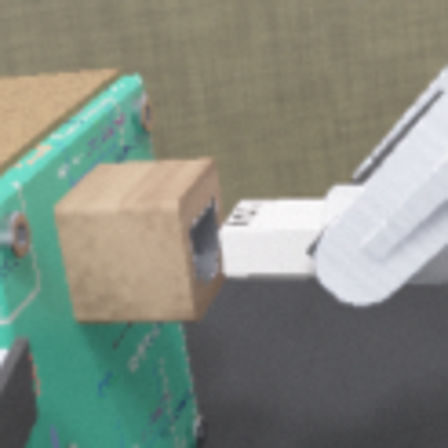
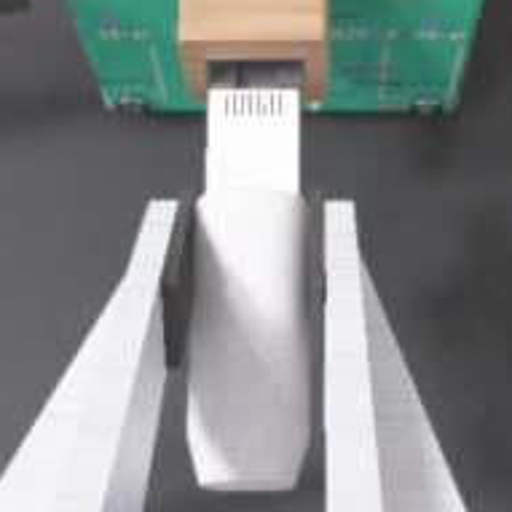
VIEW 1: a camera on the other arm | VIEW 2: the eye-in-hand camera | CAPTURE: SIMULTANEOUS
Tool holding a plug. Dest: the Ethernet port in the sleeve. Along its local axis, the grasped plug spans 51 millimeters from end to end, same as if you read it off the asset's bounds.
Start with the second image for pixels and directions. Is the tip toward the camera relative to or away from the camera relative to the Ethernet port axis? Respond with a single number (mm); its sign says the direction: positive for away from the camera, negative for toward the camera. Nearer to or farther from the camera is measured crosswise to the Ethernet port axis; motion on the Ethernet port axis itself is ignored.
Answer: 0.0

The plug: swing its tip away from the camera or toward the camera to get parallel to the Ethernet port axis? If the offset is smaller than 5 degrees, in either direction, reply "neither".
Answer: neither

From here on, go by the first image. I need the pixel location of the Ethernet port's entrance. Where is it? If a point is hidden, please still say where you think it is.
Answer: (205, 238)

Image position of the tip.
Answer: (232, 237)

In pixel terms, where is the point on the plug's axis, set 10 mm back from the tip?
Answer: (298, 236)

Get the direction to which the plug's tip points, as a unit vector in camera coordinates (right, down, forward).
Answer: [-0.98, 0.00, 0.21]

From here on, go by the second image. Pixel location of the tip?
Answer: (255, 99)

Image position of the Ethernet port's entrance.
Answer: (255, 72)

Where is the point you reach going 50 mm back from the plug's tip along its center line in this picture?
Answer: (247, 475)

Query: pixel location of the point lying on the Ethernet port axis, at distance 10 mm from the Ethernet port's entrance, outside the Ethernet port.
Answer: (254, 140)

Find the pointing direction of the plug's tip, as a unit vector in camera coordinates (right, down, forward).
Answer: [0.00, -0.94, 0.33]

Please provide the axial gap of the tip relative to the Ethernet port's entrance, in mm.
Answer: 4.0 mm

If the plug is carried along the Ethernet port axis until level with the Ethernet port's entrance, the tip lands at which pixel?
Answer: (255, 72)

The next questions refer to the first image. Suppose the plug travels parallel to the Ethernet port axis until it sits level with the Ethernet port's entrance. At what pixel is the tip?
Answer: (205, 238)
